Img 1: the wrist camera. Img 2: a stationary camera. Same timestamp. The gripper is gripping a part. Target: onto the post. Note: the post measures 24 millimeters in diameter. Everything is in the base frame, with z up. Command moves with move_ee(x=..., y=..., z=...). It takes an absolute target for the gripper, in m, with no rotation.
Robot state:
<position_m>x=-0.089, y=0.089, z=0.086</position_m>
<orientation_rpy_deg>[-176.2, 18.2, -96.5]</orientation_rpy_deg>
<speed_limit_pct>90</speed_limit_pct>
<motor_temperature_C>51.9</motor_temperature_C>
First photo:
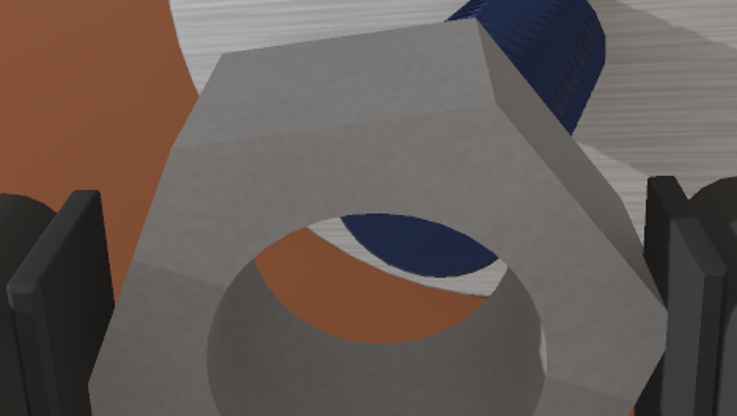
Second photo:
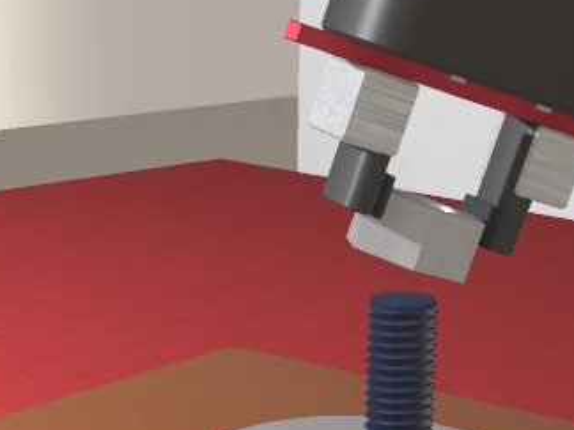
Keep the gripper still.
move_ee(x=-0.089, y=0.089, z=0.086)

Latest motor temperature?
51.9 C
